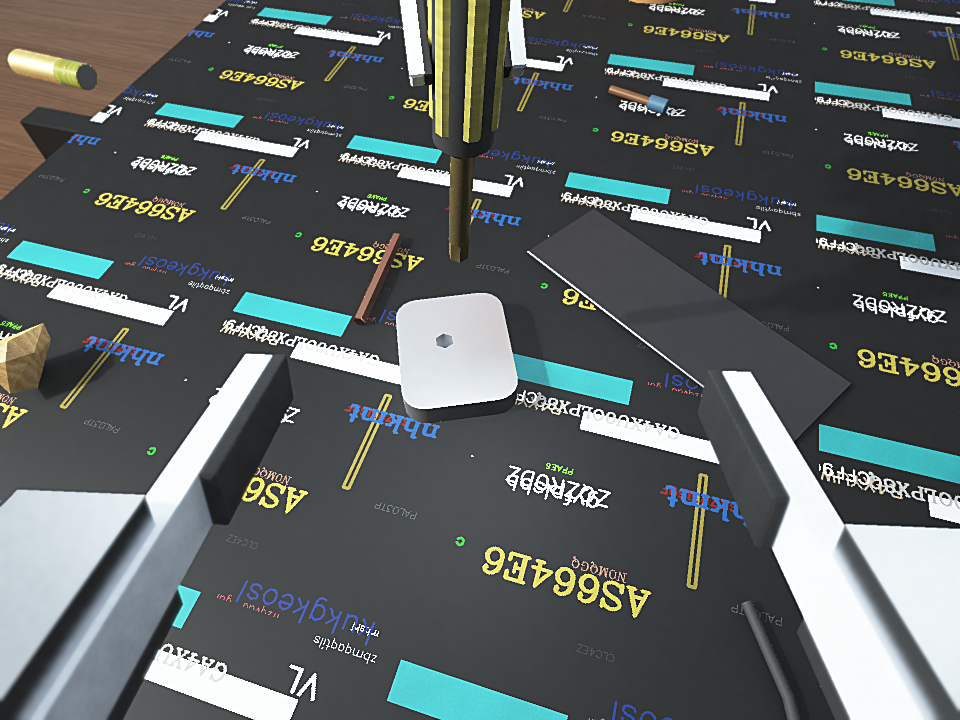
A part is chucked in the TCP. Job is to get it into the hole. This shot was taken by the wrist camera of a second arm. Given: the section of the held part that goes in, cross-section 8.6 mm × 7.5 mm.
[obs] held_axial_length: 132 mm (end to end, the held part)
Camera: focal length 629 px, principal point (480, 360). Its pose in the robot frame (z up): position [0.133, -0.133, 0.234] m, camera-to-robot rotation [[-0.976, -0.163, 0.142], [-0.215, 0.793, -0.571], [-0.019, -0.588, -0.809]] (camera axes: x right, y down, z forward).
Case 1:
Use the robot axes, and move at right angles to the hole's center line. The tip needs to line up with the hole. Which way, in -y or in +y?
+y
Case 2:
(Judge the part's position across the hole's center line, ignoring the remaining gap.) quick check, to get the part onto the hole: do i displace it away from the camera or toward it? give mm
toward the camera, 2.2 mm
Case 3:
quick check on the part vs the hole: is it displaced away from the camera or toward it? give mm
away from the camera, 2.2 mm
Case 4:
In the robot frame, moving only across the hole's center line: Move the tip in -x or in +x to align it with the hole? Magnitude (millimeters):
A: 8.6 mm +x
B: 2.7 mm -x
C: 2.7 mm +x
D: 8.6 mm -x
A
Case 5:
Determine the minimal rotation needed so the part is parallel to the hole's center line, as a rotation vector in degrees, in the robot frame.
[3, 5, 0]
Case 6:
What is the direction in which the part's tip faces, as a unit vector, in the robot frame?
[0.09, -0.05, -1.00]
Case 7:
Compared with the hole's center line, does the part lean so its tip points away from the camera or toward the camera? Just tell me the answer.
Away
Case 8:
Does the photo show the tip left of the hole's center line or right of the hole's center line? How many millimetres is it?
Right, 9.7 mm
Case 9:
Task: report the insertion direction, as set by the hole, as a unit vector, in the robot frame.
[0.00, 0.00, -1.00]
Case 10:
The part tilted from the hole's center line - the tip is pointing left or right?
Left
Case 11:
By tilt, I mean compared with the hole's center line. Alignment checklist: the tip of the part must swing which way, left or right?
right
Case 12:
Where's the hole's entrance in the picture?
(444, 340)
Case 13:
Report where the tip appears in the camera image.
(458, 255)
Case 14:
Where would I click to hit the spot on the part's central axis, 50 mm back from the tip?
(462, 161)
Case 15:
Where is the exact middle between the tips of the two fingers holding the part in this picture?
(467, 77)
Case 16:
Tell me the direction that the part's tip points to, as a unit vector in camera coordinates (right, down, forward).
[-0.06, 0.53, 0.84]
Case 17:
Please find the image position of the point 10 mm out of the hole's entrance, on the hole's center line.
(443, 328)
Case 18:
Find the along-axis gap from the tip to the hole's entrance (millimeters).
54.7 mm
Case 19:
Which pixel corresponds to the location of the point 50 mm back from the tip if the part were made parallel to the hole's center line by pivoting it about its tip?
(451, 155)
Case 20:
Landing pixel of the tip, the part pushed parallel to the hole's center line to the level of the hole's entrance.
(463, 335)
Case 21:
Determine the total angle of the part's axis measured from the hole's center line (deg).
6°
